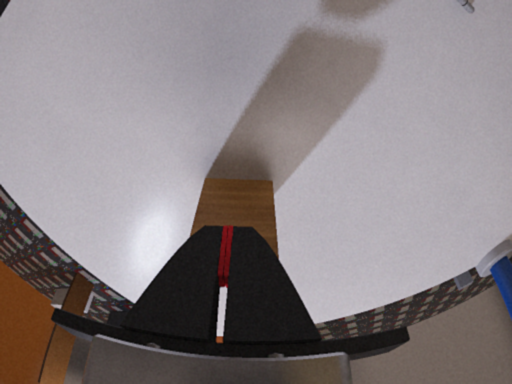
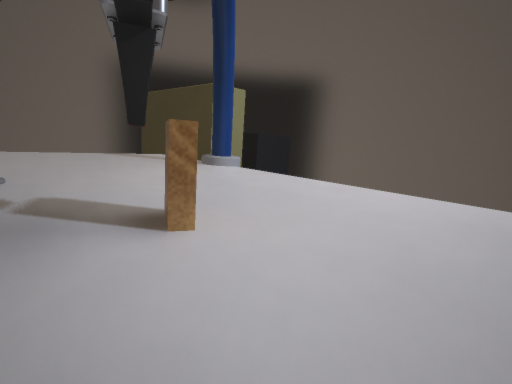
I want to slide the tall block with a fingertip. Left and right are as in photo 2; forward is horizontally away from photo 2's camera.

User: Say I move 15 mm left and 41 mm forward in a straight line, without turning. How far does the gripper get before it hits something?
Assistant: All the way
